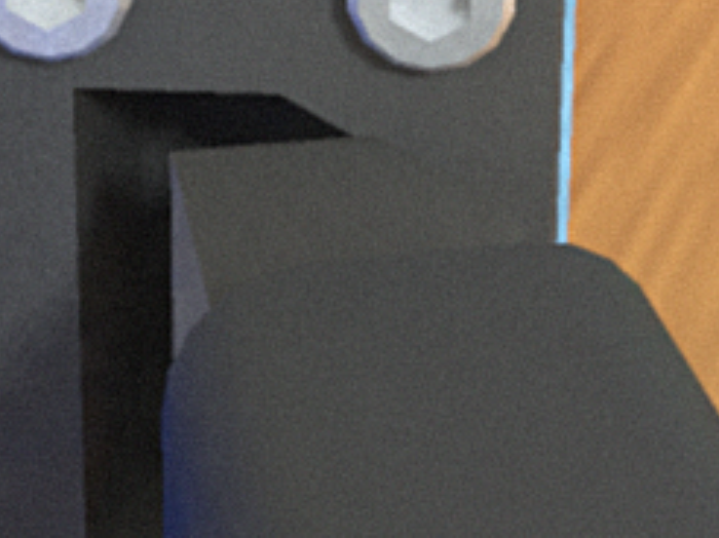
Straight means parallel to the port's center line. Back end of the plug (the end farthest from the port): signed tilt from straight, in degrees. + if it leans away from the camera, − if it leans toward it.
-7°
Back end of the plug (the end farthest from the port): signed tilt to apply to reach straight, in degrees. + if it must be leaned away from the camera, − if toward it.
7°
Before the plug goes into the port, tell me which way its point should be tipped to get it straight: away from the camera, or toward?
Toward
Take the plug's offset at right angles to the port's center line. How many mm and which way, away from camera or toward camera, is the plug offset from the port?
1.0 mm toward the camera.
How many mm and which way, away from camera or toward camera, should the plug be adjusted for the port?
1.0 mm away from the camera.
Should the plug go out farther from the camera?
Yes
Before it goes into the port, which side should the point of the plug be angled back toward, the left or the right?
It should be angled back toward the right.
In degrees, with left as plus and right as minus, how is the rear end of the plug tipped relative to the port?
-14°
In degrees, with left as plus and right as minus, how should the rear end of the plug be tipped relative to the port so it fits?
+14°
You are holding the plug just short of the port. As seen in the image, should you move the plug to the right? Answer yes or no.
No
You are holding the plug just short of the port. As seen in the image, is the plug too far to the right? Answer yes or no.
Yes
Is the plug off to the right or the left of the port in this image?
The right
